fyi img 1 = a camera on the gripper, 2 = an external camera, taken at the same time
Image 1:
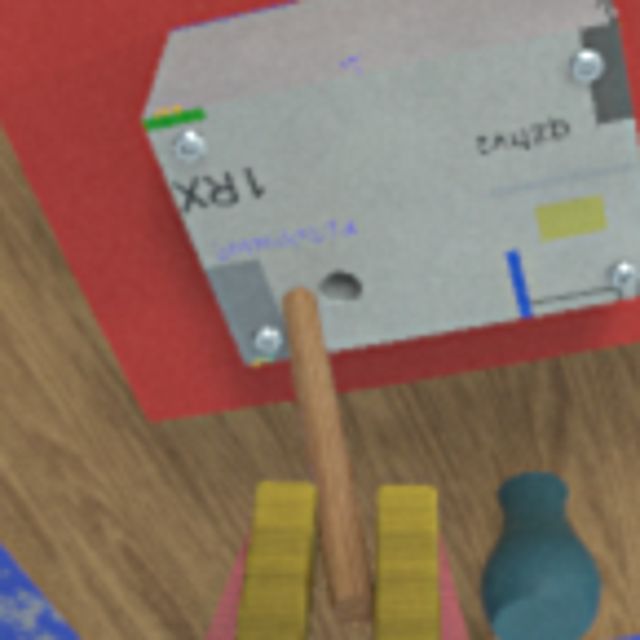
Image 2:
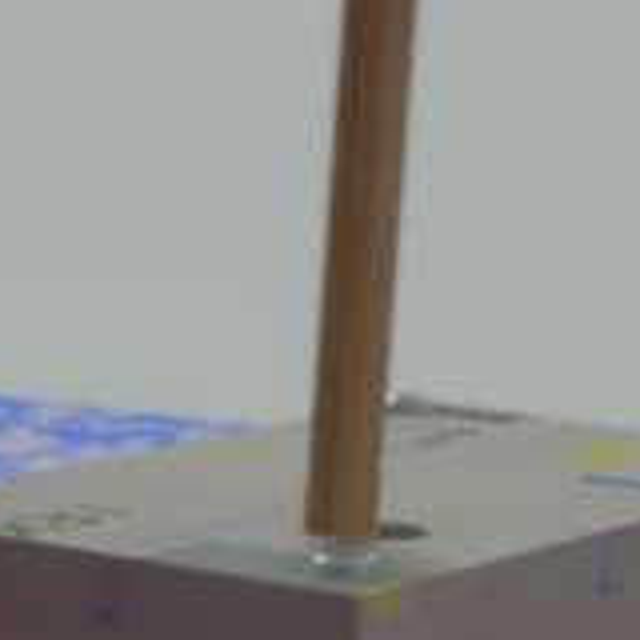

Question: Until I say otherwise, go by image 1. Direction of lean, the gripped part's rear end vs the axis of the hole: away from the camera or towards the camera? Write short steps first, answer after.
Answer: Tip at (298, 302)
50 mm back along its center line: (339, 526)
If it were straight, that would be at (272, 558)
The difference has a component of 31.3 px towards the camera
At about 4.86 px/mm, that's 31.3 / 4.86 = 6.4 mm
Its rear end leans asin(6.4 / 50) = 7° that way, so its tip points away from the camera
Answer: Towards

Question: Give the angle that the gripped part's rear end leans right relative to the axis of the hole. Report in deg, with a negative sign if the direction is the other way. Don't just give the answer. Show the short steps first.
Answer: Tip at (298, 302)
50 mm back along its center line: (339, 526)
If it were straight, that would be at (272, 558)
The difference has a component of 63.8 px right
At about 8.0 px/mm, that's 63.8 / 8.0 = 8.0 mm
Its rear end leans asin(8.0 / 50) = 9° that way, so its tip points left
Answer: +9

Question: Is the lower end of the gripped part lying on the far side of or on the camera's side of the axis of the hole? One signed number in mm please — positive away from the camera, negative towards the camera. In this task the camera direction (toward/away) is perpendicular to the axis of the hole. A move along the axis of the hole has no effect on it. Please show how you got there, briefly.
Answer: Image 1: tip at (298, 302), hole at (340, 289)
Image 2: tip at (339, 537), hole at (388, 531)
Let g be the gap along the axis, d the offset away from image 1's camera, and s the offset to the right in image 1
s ≈ -6.3 mm
In image 1 it looks 2.6 mm out along the axis: 0.65 g + 0.76 d + 0.02 s = 2.6
In image 2 it looks -0.4 mm out along the axis: 0.98 g - 0.16 d + 0.11 s = -0.4
Solving: g = 0.8 mm, d = 2.9 mm
Answer: +2.9

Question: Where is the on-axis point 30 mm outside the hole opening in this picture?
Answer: (331, 430)

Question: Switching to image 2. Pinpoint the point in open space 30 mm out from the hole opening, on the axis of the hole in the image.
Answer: (394, 124)

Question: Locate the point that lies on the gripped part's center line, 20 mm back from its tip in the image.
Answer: (360, 262)

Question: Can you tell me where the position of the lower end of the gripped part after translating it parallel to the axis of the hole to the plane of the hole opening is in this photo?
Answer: (338, 546)

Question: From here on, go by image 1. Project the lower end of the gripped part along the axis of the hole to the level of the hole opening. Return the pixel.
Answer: (299, 299)

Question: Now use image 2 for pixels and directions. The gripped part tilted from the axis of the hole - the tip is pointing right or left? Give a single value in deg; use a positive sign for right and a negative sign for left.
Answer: -4
